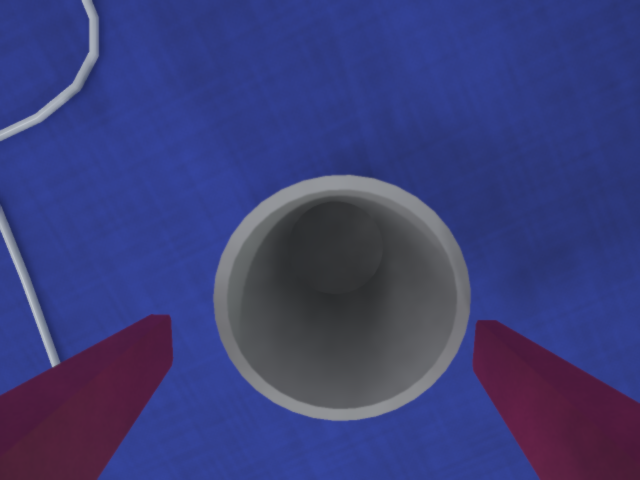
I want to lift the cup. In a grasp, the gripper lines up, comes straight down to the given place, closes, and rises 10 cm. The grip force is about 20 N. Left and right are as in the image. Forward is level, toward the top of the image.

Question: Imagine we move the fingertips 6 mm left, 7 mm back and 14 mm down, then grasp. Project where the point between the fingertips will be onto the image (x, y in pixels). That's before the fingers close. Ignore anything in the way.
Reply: (305, 342)

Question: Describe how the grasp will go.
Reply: It slips out as the fingers close.
